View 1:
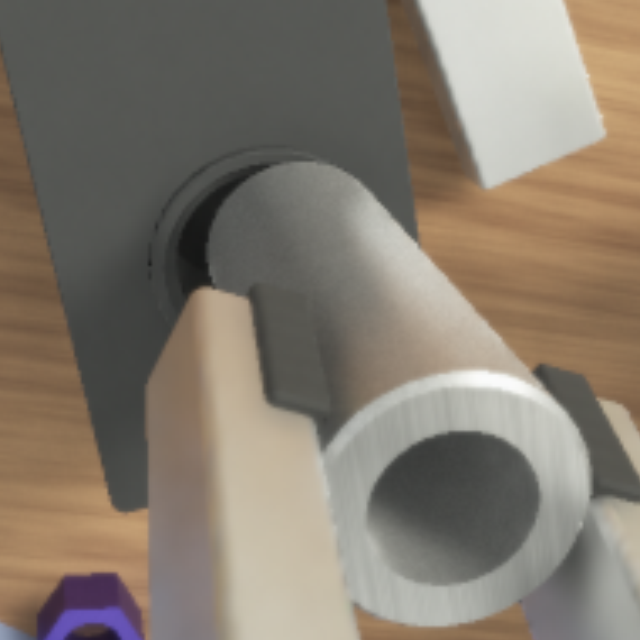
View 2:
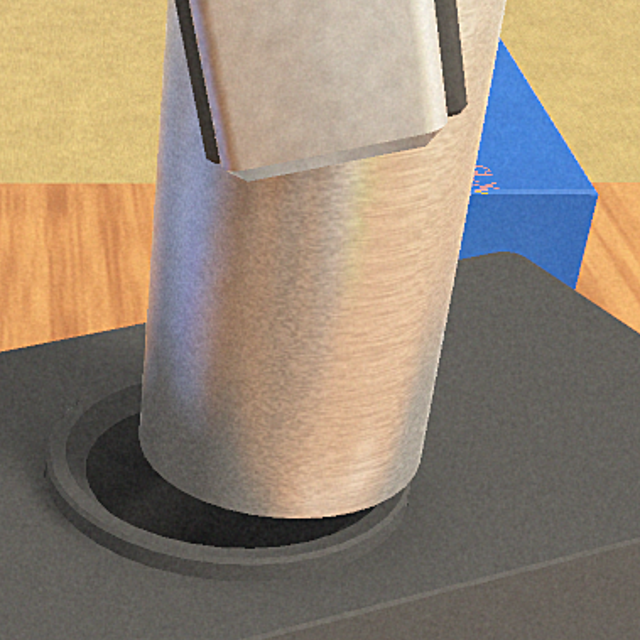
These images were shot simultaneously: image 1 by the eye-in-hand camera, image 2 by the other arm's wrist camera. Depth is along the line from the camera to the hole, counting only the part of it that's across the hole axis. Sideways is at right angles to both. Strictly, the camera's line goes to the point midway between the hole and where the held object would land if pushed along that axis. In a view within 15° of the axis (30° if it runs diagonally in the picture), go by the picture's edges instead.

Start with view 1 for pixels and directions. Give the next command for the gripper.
Move the held tube 4.6 mm left and 1.7 mm farther from the camera. Then push it straight in.

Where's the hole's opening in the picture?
(268, 263)

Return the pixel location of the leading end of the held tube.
(296, 247)

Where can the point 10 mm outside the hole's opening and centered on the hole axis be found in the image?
(285, 294)

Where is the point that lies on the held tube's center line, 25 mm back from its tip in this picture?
(350, 336)

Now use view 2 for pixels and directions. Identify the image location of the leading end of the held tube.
(278, 440)

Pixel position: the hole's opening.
(225, 454)

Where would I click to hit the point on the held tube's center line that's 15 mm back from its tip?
(296, 295)

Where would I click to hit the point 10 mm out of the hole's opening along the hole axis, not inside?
(236, 363)

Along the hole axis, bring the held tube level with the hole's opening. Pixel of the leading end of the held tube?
(274, 469)

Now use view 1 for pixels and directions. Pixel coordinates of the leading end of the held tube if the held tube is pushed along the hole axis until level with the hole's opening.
(291, 238)
